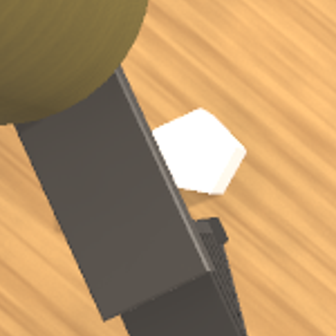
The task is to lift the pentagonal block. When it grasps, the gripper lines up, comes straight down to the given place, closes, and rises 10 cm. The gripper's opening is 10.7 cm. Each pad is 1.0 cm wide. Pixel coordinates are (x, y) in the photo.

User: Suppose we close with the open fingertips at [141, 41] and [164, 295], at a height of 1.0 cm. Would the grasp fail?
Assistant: Yes
